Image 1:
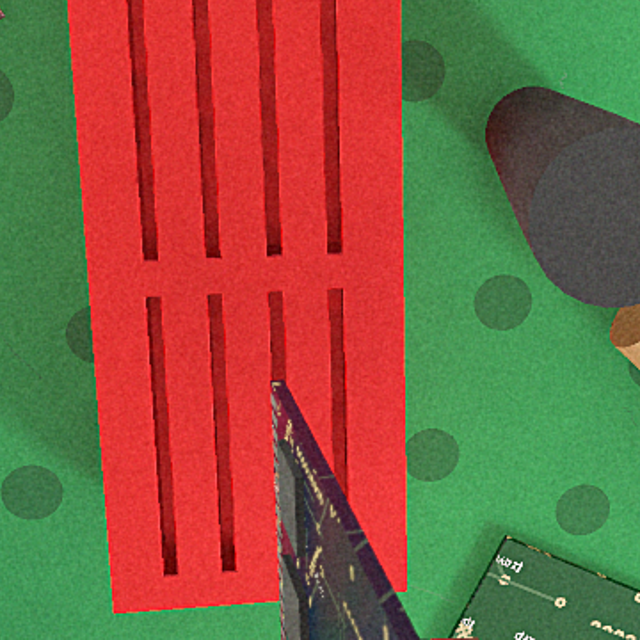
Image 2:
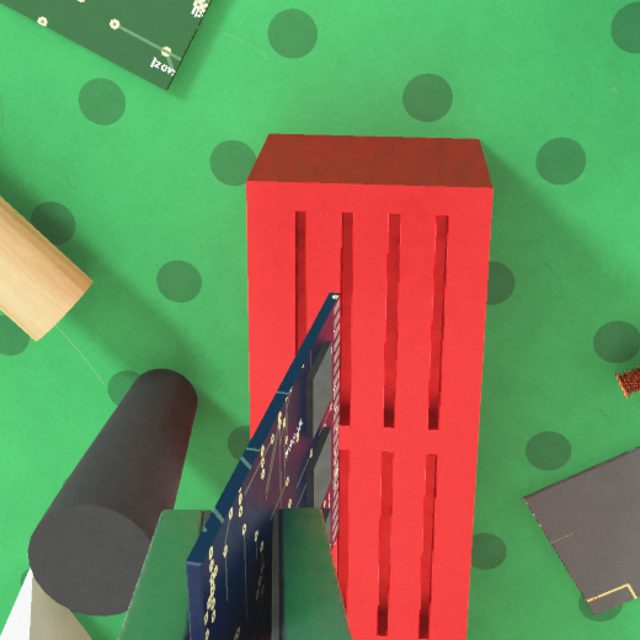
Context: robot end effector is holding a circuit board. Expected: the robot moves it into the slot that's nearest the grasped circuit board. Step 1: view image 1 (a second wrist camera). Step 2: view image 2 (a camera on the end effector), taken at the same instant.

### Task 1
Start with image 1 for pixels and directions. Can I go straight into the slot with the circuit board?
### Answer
Not yet. Tilt the circuit board's rear end 9° left and 2° away from the camera, pivoting on its leading end. Then guide it straight in.

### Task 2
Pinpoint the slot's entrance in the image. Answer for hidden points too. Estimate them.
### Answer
[280, 433]

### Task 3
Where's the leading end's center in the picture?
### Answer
[283, 547]

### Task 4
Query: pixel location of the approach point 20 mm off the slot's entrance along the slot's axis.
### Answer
[282, 496]

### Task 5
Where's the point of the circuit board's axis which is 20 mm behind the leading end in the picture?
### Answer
[315, 630]

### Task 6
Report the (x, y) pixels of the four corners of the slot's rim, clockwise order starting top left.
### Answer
[268, 292], [282, 291], [292, 566], [279, 567]

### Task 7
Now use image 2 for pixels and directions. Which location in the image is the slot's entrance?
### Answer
[345, 323]

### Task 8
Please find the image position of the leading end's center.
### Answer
[334, 417]

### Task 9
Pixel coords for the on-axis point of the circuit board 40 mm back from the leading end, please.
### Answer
[259, 597]

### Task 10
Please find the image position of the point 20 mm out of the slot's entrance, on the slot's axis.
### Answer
[339, 375]

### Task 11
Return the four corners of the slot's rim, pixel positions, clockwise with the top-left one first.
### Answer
[341, 213], [353, 213], [349, 426], [338, 426]

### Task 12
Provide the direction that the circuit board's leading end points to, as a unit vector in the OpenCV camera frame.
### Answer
[0.25, -0.32, 0.91]

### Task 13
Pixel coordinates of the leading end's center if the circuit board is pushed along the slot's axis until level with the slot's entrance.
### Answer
[345, 323]

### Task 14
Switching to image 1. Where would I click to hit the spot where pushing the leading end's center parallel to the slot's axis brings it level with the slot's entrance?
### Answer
[281, 433]

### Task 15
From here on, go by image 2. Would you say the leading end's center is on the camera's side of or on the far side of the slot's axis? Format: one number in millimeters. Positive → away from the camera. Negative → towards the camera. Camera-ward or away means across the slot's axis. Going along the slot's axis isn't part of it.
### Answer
0.0
